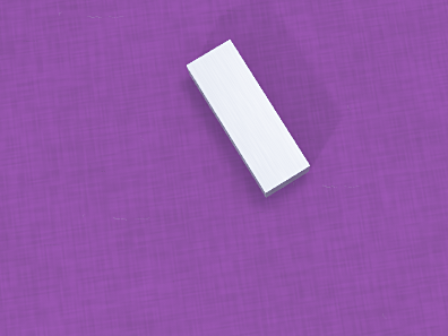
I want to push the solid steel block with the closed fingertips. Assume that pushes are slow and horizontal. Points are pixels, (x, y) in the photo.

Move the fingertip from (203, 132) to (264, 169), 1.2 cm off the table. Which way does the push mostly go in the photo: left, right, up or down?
right

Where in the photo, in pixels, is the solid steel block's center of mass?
(248, 118)

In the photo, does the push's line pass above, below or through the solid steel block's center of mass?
Below it

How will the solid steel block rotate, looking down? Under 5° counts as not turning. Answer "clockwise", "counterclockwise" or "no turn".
counterclockwise
